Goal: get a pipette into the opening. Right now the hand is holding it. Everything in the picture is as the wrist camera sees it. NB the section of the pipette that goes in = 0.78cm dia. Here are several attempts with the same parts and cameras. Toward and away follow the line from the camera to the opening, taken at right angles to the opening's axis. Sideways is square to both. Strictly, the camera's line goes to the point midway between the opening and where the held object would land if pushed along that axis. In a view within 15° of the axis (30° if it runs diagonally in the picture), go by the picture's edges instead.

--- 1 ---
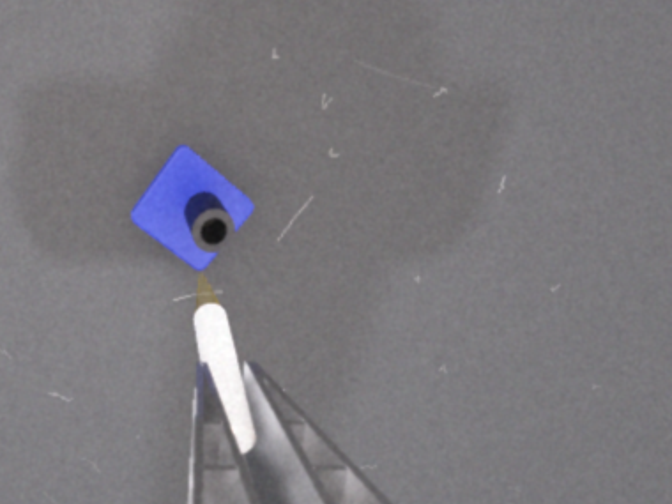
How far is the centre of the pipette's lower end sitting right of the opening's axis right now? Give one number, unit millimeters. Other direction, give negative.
-9
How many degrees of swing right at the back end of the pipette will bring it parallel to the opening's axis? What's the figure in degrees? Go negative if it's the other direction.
+5
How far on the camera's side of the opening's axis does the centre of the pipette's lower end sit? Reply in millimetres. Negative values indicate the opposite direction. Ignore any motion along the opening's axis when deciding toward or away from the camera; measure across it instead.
-7
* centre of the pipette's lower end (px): (201, 275)
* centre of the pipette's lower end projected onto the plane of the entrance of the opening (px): (197, 263)

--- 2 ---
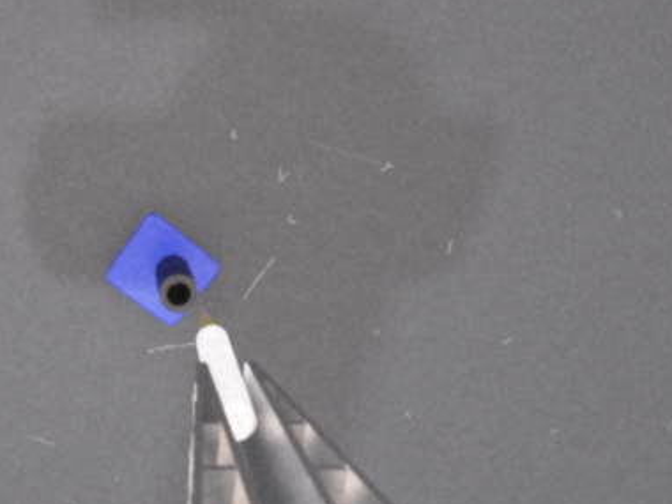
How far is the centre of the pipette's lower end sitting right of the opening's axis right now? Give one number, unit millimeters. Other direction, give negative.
+6
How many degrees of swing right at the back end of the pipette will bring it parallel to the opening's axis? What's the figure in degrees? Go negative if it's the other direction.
+2
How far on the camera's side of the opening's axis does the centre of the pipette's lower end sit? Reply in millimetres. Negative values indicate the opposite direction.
-4
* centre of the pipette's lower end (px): (204, 312)
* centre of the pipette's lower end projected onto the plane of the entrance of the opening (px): (199, 300)

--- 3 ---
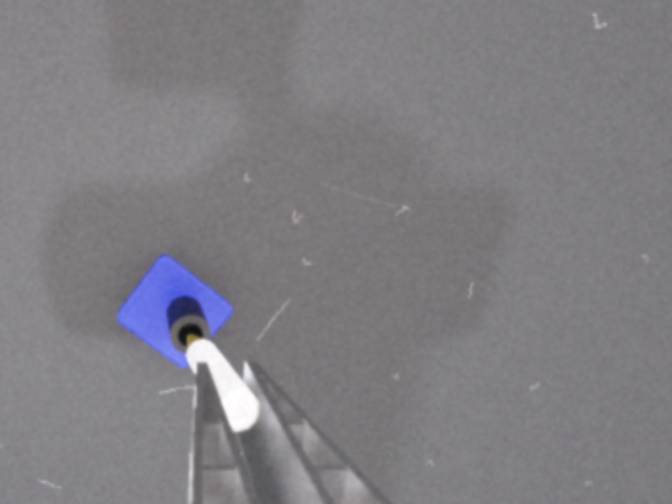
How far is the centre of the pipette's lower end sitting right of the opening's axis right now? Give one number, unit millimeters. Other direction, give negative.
0
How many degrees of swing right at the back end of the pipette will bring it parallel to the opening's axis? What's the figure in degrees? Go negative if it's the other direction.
-5
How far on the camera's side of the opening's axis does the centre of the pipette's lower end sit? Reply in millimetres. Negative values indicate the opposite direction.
0
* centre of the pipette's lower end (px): (190, 336)
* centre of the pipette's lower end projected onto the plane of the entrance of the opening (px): (189, 335)

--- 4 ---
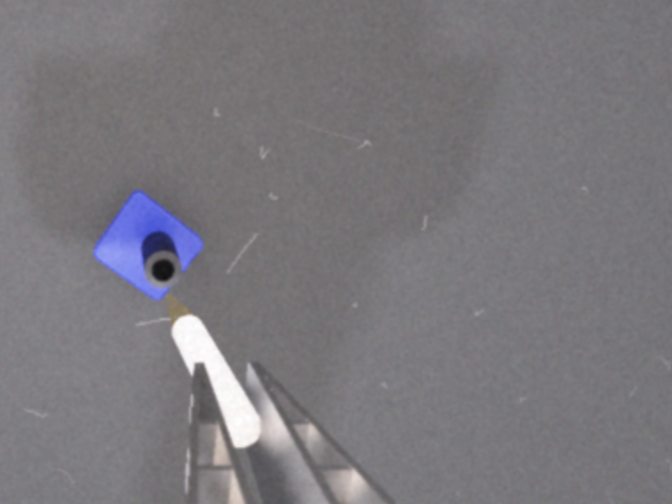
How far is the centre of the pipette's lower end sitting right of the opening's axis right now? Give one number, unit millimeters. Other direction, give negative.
0
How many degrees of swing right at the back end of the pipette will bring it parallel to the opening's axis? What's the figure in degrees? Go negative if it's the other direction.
-7
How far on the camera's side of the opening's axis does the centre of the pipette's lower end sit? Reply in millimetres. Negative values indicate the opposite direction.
0
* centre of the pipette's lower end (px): (169, 296)
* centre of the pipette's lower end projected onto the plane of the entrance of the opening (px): (163, 270)

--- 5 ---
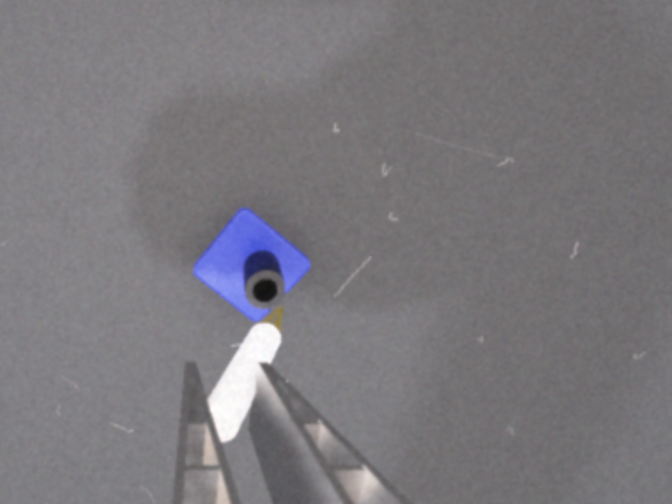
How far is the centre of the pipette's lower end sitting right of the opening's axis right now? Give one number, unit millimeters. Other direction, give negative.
+4
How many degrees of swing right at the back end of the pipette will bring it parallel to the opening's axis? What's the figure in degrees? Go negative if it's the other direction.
+14
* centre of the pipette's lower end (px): (280, 308)
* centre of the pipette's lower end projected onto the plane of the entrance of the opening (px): (276, 291)

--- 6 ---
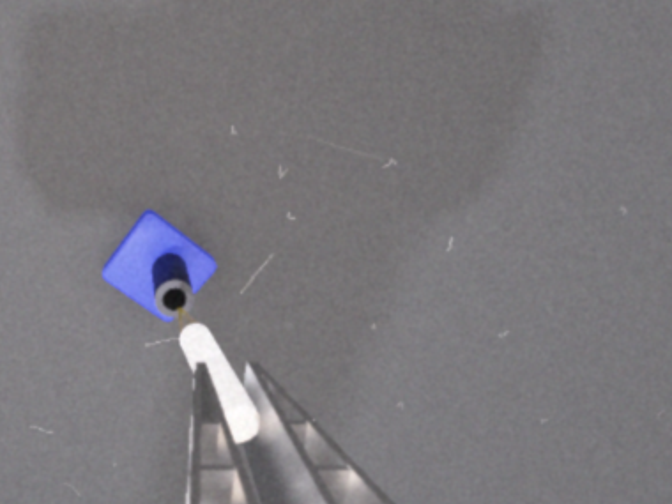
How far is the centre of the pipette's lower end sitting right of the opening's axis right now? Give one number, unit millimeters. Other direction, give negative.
+1
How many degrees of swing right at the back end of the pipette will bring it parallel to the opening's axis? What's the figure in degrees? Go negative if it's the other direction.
-6
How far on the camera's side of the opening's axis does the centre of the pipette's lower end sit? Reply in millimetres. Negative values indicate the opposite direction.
+1
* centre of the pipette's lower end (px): (180, 309)
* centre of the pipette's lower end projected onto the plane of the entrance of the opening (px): (177, 295)

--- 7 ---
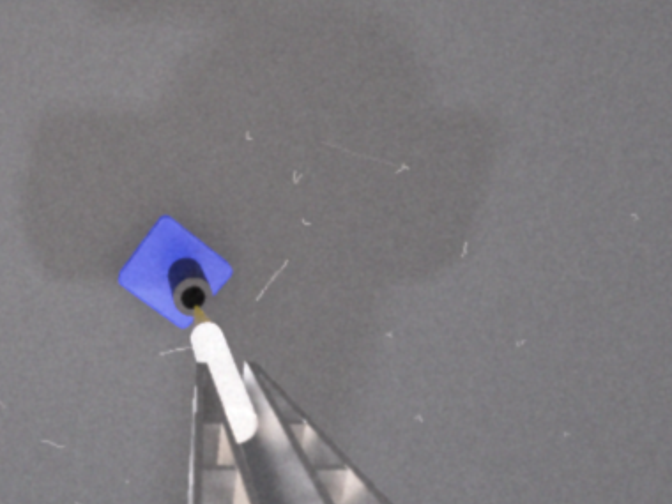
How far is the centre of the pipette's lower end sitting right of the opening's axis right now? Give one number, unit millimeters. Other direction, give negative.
0
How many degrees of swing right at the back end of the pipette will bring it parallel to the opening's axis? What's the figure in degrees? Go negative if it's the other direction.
0
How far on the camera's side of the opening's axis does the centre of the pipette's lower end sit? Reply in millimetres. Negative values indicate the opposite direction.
0
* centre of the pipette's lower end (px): (196, 308)
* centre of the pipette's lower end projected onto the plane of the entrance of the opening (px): (193, 297)

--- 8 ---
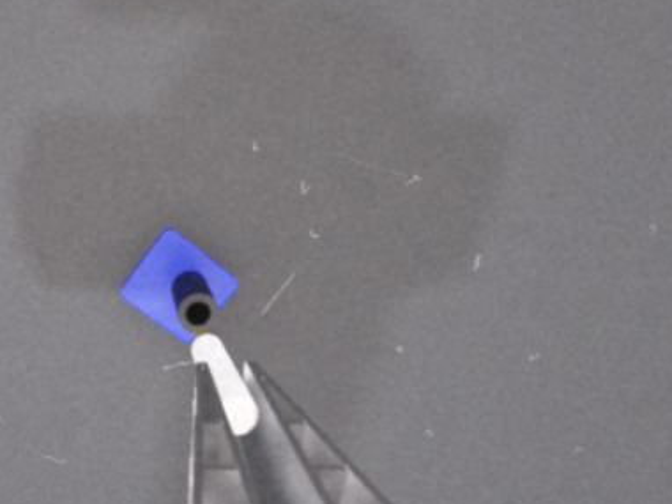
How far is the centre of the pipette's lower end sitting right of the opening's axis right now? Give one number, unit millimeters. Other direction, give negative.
-2
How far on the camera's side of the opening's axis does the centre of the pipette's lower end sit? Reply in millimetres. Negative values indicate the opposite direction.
-4
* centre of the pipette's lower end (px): (197, 327)
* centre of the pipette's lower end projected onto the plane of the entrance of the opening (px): (196, 325)
